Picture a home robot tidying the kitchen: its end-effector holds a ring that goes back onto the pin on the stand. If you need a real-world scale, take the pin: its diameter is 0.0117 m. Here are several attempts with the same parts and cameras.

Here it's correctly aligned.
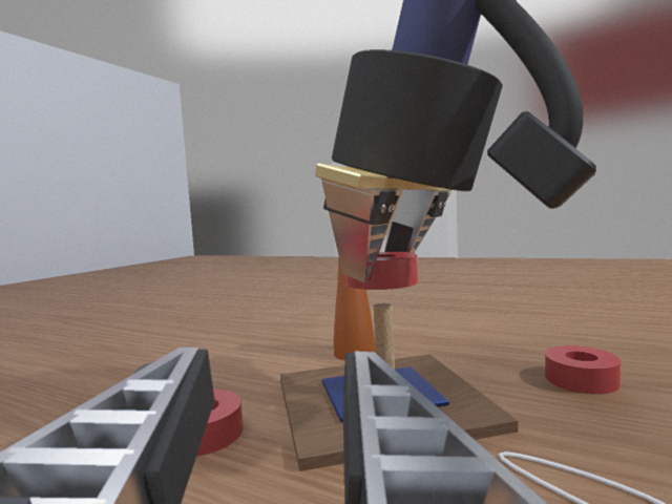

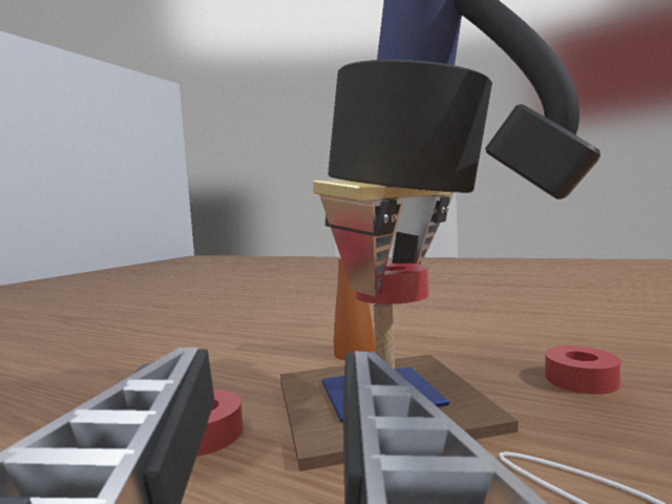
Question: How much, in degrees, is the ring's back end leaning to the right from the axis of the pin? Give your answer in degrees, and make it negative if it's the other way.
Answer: 0.0

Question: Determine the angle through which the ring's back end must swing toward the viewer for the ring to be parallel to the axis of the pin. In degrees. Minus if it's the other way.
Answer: 0.0

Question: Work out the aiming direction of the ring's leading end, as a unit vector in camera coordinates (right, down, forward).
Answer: [0.05, 0.99, 0.10]

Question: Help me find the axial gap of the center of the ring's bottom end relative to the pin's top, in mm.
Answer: 7

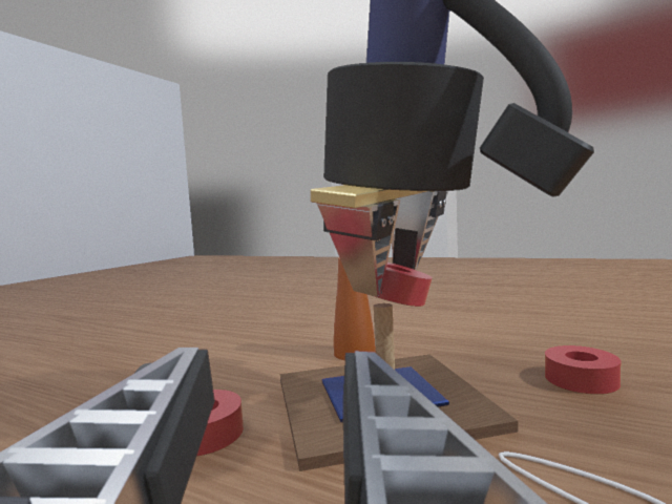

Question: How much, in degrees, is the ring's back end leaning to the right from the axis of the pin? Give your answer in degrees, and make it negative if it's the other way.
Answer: 17.0

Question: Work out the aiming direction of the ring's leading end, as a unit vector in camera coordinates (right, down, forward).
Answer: [-0.24, 0.96, 0.10]

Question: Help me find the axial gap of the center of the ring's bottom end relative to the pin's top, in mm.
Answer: 7

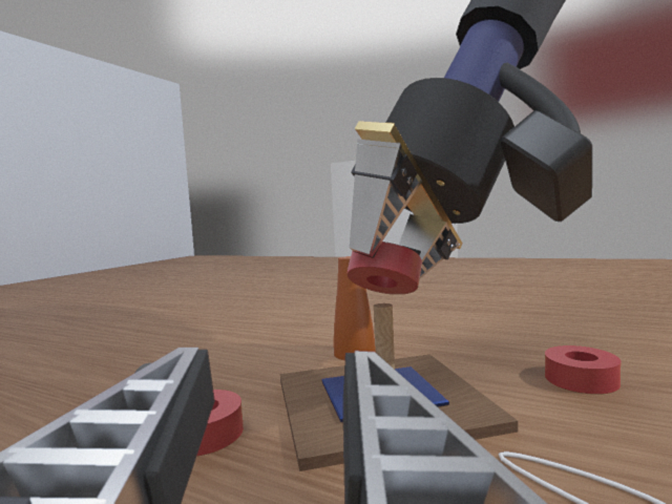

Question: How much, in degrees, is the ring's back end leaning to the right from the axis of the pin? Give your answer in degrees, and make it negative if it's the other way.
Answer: 12.2

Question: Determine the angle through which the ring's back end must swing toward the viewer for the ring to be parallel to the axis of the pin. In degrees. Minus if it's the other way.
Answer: 30.6

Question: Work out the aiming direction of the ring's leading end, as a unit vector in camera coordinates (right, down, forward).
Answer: [-0.22, 0.90, -0.39]

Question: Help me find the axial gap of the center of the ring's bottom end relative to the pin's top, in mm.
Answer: 15

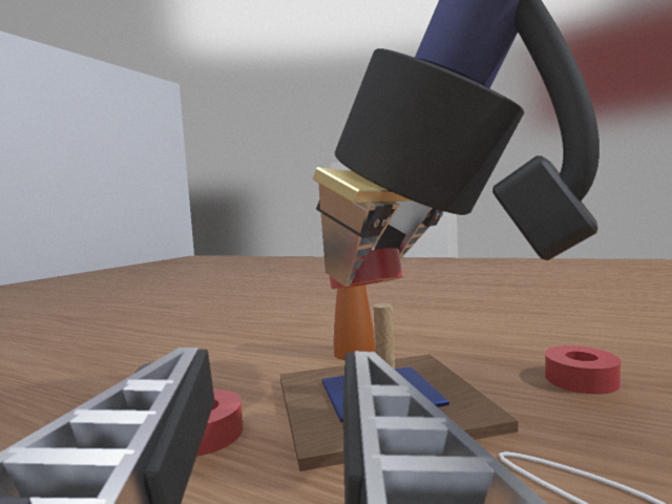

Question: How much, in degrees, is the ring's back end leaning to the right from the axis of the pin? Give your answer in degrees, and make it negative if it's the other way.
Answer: -7.1

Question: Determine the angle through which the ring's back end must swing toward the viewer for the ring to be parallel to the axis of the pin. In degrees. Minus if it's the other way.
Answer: 13.2

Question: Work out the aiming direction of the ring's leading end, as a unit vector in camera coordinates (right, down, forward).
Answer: [0.16, 0.98, -0.14]

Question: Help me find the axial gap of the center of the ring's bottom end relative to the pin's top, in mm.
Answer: 15

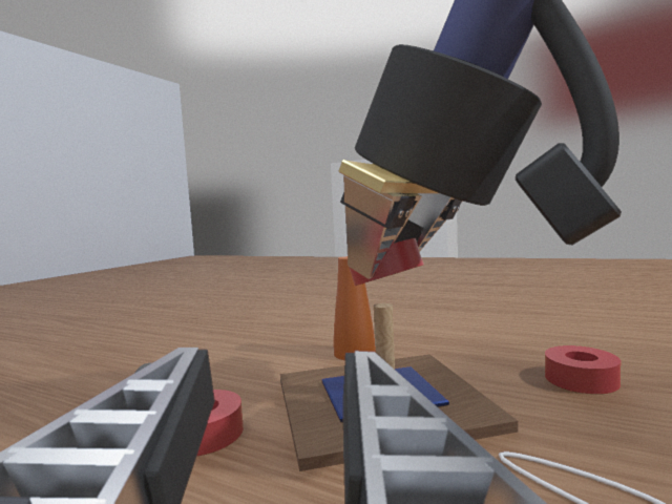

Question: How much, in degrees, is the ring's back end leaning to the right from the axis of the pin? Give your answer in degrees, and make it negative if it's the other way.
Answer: -15.2

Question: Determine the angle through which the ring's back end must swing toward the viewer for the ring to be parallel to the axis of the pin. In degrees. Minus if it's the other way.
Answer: 8.9

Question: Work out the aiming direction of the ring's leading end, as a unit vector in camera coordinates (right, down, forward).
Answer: [0.29, 0.95, -0.08]

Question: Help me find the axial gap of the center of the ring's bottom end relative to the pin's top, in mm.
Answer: 18

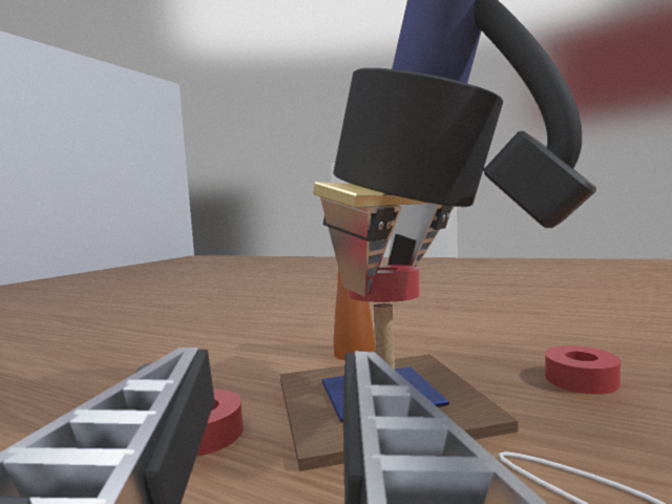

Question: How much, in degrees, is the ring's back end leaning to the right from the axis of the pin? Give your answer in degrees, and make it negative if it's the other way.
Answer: 1.1

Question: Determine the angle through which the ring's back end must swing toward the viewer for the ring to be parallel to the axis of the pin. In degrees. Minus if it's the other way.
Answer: 2.0

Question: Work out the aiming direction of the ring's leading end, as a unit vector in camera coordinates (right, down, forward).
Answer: [0.03, 1.00, 0.07]

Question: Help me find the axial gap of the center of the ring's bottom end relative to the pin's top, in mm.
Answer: 6

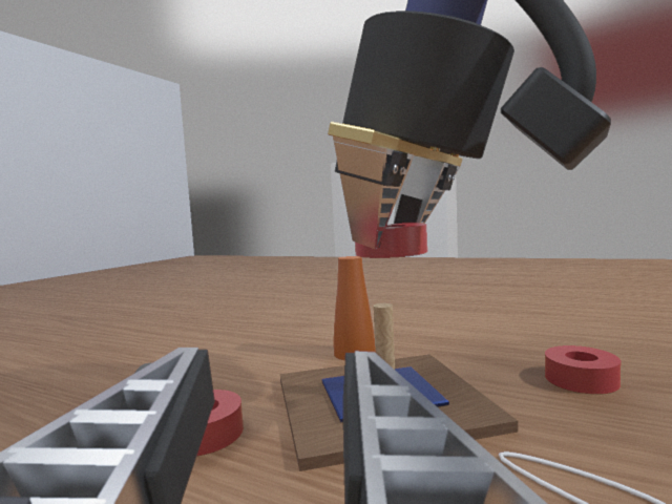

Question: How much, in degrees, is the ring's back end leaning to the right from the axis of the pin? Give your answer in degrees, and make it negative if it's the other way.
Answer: -0.5

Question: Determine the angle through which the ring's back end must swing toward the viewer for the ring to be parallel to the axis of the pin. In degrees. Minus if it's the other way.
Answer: -0.9

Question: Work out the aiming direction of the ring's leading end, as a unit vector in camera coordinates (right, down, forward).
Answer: [0.06, 0.99, 0.11]

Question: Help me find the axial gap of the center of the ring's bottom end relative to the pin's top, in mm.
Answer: 32
